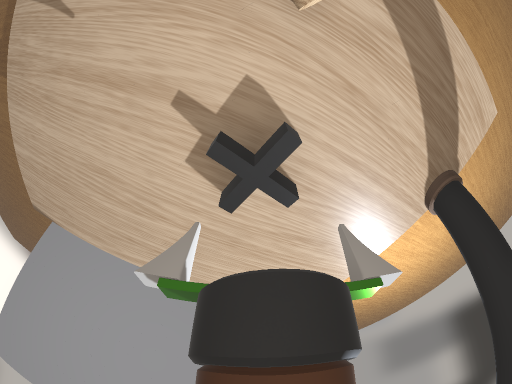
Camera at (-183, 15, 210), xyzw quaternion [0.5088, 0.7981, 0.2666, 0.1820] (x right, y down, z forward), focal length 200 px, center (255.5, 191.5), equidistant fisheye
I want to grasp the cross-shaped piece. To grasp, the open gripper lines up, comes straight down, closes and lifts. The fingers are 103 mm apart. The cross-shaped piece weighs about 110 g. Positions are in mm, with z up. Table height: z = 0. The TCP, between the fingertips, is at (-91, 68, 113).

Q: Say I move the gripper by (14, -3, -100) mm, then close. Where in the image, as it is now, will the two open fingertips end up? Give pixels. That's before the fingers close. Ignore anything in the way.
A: (214, 168) and (303, 169)

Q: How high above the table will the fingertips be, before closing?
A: 13 mm

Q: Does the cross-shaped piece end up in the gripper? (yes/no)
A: yes
